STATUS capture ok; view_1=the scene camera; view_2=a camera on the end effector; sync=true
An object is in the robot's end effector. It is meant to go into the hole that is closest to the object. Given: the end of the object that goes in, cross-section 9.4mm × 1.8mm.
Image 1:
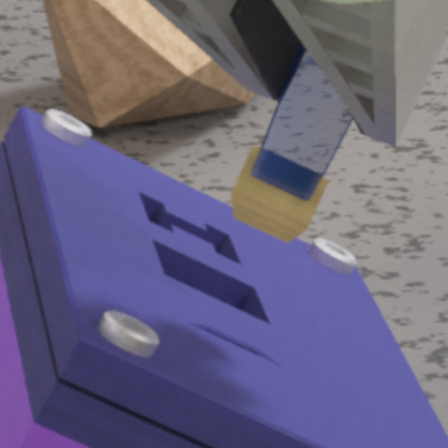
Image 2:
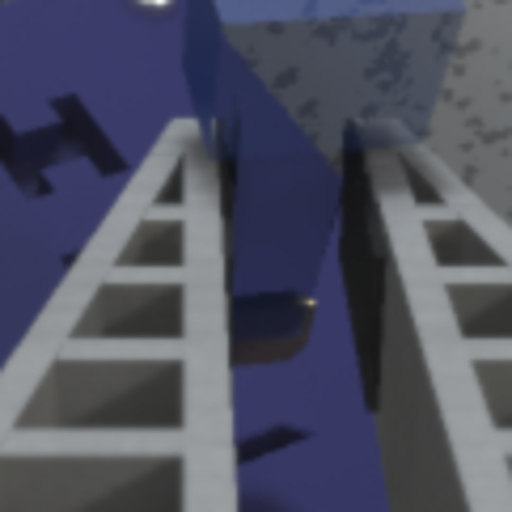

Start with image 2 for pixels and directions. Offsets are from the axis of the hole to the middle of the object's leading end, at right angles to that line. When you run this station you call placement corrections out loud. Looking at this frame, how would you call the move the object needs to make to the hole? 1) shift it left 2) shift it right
2

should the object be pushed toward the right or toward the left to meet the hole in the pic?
toward the right

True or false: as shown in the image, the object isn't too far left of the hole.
False

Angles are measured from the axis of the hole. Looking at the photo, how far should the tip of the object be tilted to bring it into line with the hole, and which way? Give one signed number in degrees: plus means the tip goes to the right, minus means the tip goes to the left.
-5°

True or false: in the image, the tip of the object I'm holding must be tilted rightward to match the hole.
False

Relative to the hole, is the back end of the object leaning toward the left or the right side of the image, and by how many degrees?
Toward the left side, 5 degrees

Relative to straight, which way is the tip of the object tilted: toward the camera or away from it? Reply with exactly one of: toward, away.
away

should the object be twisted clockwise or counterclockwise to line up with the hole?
counterclockwise

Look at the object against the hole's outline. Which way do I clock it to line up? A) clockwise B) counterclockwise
B
